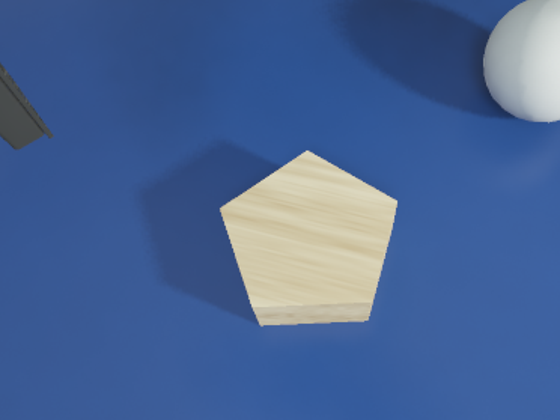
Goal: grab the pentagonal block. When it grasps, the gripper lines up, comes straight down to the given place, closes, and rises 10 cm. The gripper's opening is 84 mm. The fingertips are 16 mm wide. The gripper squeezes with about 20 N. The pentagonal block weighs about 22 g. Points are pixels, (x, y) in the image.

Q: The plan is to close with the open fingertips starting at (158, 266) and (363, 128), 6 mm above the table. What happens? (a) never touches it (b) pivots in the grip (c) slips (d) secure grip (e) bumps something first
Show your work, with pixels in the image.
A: Way in: clear.
The fingers overlap it by 12 mm from their tips.
Width at the pads: 36 mm
Once gripped, the pads press on it about 20° from head-on.
Weight: about 22 g
Center of mass: (311, 243), 22 mm horizontally from the middle of where it's gripped
The pads can hold that.
Answer: d
